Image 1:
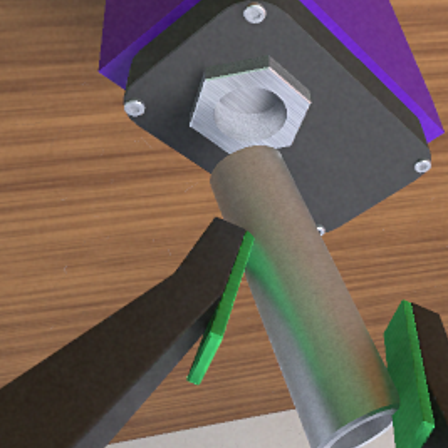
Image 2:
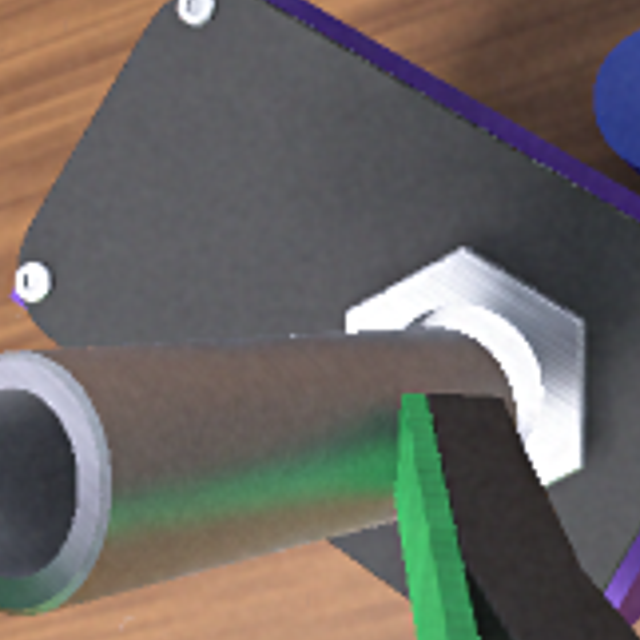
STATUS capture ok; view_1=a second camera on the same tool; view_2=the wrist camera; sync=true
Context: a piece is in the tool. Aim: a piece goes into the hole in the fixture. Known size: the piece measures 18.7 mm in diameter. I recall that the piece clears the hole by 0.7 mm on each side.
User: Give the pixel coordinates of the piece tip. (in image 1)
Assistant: (246, 171)

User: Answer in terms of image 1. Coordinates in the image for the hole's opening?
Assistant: (250, 115)

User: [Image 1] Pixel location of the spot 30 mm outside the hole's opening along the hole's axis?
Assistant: (253, 196)

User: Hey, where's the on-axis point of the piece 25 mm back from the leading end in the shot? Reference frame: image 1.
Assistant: (283, 254)

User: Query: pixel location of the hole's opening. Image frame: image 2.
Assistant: (460, 387)

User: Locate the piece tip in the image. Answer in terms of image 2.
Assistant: (440, 414)

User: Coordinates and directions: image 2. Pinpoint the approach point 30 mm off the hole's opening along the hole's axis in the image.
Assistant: (412, 412)

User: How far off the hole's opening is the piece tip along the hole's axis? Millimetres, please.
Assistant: 22.7 mm

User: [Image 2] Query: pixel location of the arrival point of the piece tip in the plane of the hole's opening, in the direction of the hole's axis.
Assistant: (473, 394)

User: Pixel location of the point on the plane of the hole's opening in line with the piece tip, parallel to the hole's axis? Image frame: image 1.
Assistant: (245, 111)

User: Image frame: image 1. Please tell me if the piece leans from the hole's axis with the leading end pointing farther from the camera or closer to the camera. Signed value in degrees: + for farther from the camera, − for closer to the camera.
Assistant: -6.0

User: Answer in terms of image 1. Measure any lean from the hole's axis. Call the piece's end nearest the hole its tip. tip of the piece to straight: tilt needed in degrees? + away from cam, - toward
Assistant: +6.0°

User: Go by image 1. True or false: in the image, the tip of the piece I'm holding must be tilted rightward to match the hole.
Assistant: True

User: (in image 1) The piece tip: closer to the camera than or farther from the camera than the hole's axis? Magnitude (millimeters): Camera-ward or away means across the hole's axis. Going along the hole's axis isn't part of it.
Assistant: 1.3 mm closer
